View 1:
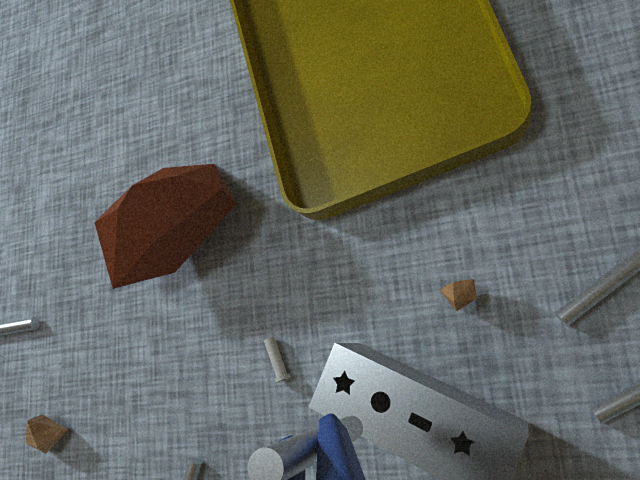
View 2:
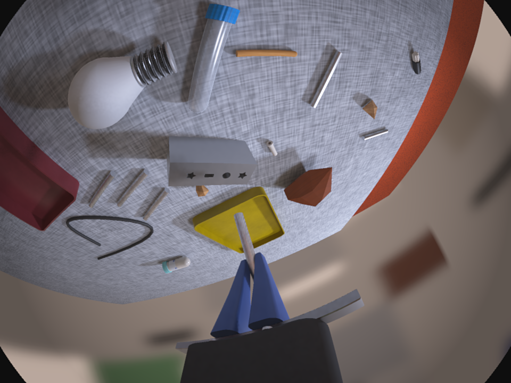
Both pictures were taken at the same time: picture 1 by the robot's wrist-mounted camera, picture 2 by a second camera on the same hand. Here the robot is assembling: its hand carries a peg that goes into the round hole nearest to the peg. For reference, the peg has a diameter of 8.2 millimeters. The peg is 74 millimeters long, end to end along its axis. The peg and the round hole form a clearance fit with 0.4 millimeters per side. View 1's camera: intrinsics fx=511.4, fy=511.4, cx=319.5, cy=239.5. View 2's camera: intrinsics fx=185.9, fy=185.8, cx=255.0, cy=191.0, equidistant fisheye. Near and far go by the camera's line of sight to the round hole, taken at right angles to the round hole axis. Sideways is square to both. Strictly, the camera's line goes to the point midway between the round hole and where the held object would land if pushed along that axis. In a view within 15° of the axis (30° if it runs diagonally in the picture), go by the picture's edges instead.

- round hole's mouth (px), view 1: (380, 402)
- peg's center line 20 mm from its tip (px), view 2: (244, 235)
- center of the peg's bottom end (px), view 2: (238, 214)
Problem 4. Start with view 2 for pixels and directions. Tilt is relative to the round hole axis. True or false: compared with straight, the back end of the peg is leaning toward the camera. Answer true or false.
false
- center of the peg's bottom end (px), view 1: (351, 428)
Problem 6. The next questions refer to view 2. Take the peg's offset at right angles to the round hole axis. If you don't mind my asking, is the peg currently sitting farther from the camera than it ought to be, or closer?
closer
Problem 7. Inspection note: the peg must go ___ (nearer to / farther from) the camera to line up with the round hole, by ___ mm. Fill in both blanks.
Farther from, 4 mm
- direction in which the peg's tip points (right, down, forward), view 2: [-0.29, -0.81, 0.51]
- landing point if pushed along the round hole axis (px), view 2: (223, 173)
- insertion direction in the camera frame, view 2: [-0.35, -0.77, 0.53]
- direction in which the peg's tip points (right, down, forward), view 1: [0.30, 0.23, 0.93]
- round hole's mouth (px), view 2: (226, 175)
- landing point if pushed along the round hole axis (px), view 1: (386, 411)
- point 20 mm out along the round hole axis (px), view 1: (367, 407)
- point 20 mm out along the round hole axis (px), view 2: (231, 190)
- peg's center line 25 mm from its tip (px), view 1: (331, 437)
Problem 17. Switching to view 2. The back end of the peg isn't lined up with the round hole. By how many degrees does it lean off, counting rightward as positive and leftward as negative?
-4°
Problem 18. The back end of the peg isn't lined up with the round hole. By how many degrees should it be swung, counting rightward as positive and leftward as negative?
+4°
